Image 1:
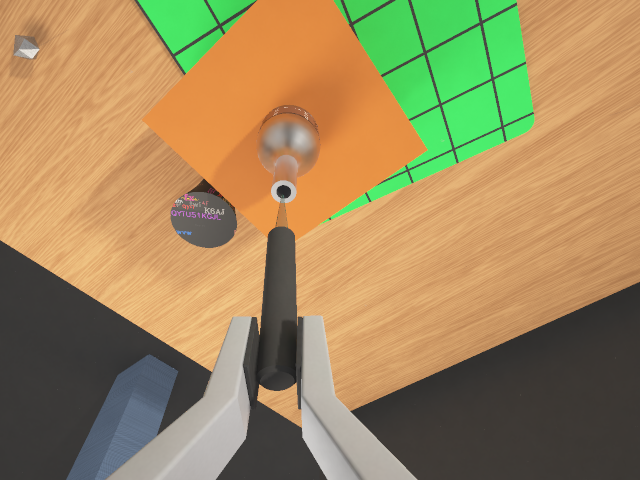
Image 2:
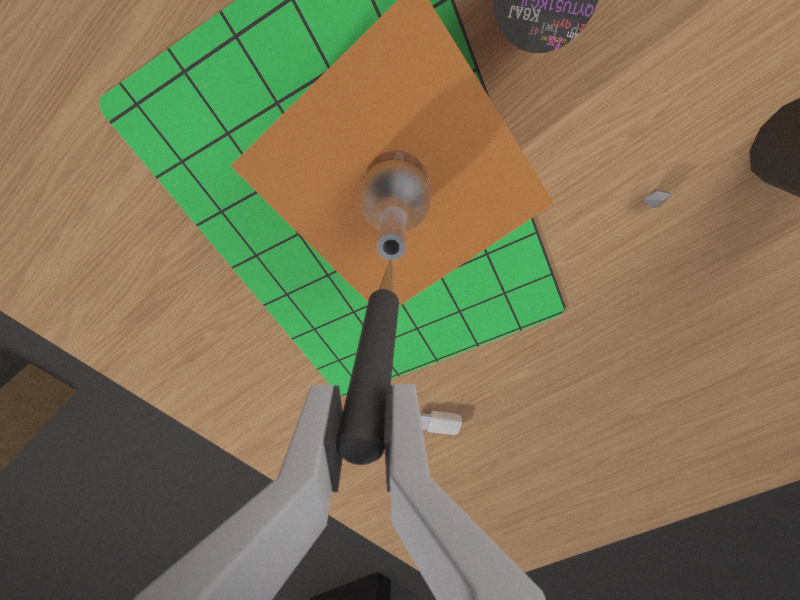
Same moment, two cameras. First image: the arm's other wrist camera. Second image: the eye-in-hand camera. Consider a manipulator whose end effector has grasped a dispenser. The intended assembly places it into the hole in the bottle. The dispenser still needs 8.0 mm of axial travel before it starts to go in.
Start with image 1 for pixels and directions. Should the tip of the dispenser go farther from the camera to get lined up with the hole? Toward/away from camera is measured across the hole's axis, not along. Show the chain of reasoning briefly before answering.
Image 1: leading end at [282, 195], hole at [283, 192]
Image 2: leading end at [390, 260], hole at [391, 247]
Let g be the gap along the axis, d the offset away from image 1's camera, and s the offset to the right in image 1
s ≈ -0.3 mm
In image 1 it looks 1.8 mm out along the axis: 0.45 g + 0.89 d = 1.8
In image 2 it looks 5.4 mm out along the axis: 0.43 g - 0.9 d - 0.05 s = 5.4
Solving: g = 8.1 mm, d = -2.1 mm
So: Yes
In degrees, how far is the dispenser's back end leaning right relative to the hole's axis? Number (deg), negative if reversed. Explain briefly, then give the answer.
Leading end at [282, 195]
50 mm back along its center line: [280, 268]
If it were straight, that would be at [275, 264]
The difference has a component of 5.9 px right
At about 2.99 px/mm, that's 5.9 / 2.99 = 2.0 mm
Its back end leans asin(2.0 / 50) = 2° that way, so its leading end points left
So: 2
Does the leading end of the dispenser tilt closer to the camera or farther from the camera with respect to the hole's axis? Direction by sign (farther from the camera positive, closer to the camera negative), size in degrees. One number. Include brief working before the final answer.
If it were straight, the dispenser would be seen about 27° from end-on
It's seen about 29° from end-on
Its back end leans 29 - 27 = 2° farther from the camera, so its leading end points closer to the camera
So: -2
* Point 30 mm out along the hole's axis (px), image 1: [280, 225]
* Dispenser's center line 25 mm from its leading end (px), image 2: [385, 291]
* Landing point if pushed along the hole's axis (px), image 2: [391, 251]
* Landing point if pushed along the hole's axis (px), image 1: [283, 187]
